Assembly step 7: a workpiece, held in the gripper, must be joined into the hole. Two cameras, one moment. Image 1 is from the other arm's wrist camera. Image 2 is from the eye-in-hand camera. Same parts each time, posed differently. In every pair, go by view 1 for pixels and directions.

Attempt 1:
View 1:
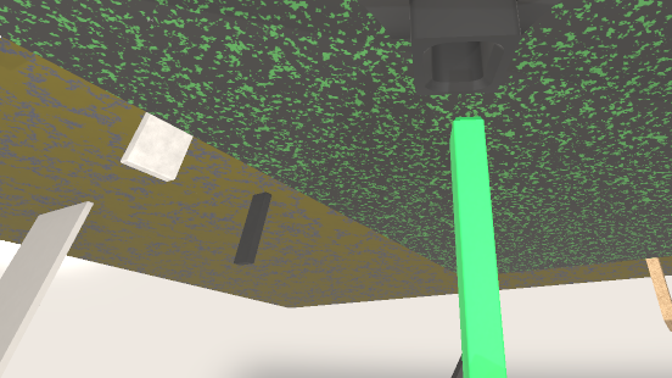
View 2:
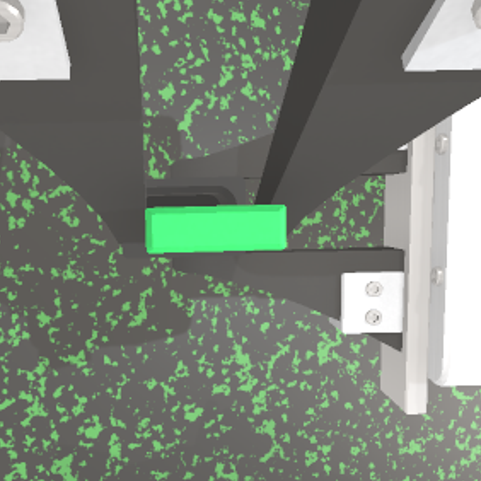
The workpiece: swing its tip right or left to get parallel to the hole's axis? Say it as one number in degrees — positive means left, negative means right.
0.0

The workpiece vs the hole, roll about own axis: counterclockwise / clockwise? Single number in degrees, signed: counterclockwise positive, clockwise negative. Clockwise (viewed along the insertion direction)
0.0

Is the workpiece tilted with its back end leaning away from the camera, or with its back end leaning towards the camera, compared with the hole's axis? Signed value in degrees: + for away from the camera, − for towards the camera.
0.0

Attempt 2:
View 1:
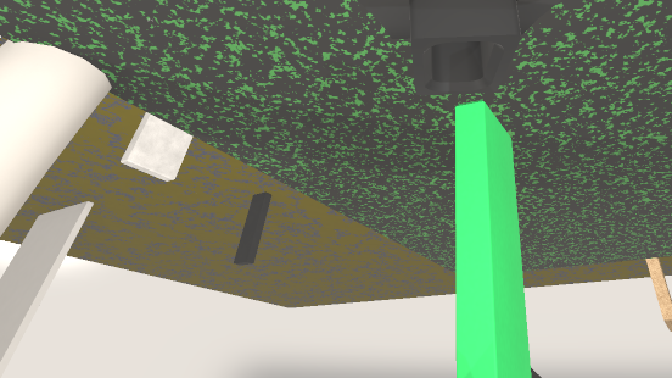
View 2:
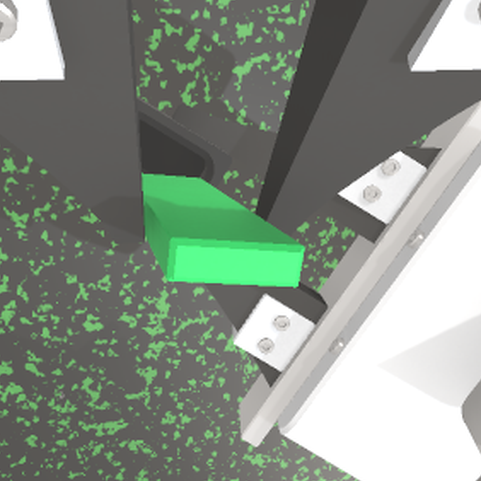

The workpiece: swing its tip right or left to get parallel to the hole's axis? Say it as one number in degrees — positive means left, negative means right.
2.5

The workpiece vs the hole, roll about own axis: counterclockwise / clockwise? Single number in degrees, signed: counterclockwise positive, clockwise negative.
25.2

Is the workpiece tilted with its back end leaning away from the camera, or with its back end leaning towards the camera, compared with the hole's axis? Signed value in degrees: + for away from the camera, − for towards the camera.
-11.4

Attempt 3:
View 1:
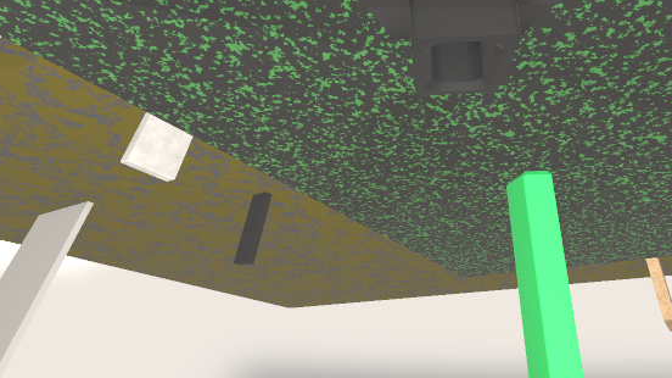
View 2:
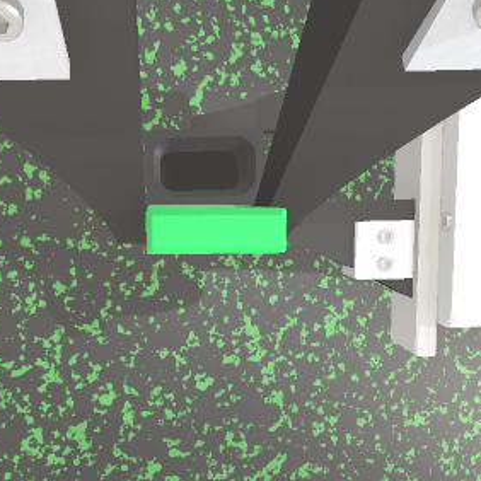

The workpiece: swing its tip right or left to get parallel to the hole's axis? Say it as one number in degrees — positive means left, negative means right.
-0.7

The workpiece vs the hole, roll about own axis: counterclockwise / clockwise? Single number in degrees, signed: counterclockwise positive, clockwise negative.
-1.0

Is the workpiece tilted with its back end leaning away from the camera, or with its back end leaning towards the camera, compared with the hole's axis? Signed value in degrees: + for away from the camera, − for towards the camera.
-0.1

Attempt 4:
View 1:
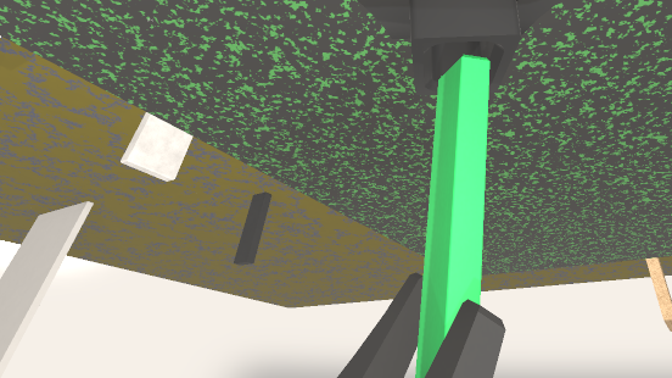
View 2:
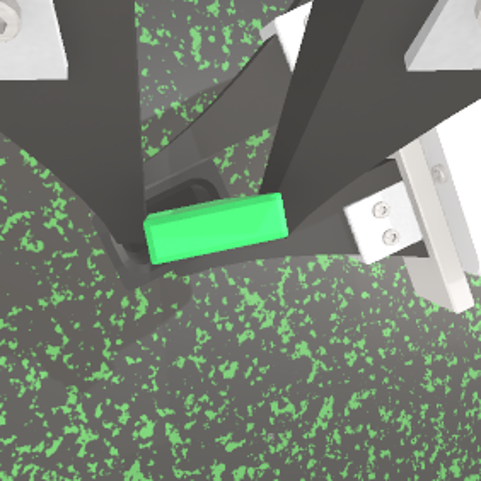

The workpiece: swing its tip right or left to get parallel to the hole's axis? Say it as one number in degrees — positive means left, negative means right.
7.3

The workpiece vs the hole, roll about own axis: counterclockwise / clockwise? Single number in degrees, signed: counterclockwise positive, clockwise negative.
-13.6

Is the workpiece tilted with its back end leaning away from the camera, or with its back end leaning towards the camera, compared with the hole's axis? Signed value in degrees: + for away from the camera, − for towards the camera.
4.0

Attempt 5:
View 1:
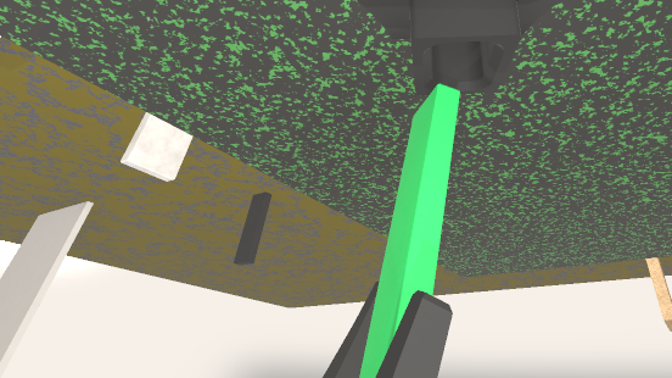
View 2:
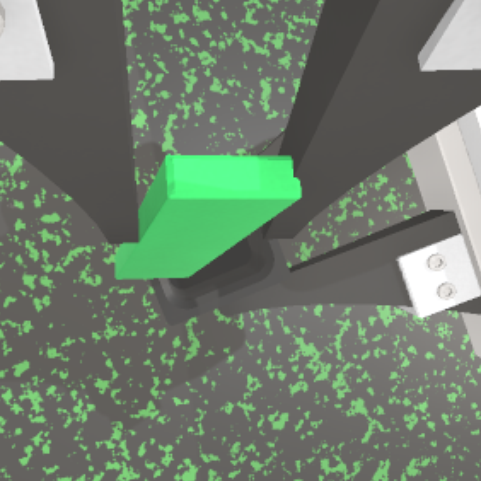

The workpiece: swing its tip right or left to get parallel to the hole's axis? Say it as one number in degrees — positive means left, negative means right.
10.1

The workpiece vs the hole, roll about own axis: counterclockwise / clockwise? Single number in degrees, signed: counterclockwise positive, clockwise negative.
-20.5

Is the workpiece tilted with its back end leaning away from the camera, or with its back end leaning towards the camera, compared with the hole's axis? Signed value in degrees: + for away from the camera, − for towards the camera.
-15.5

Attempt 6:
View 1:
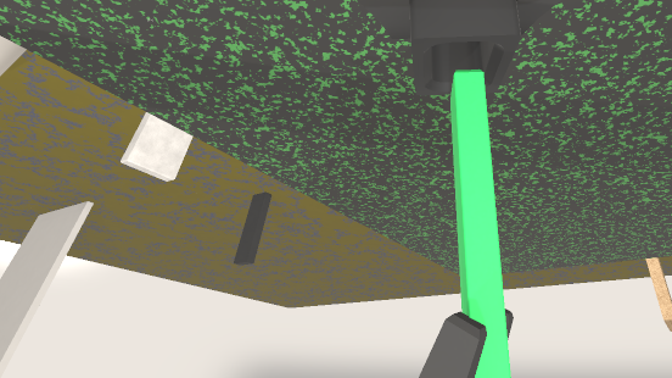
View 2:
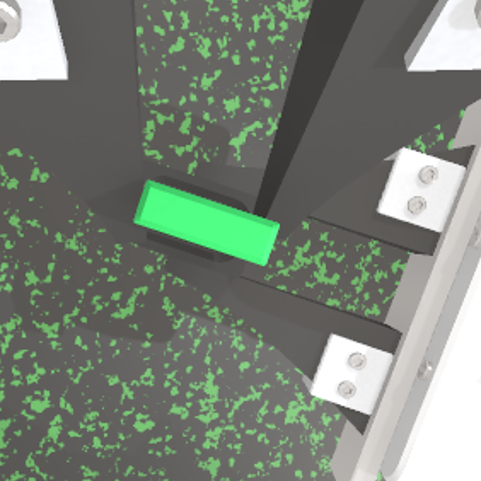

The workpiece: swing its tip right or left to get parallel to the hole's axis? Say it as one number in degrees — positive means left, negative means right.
0.3

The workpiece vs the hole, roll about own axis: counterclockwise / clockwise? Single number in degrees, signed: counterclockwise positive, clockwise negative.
0.0

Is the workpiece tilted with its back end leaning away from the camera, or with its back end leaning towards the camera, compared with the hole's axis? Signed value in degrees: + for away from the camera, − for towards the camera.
0.0
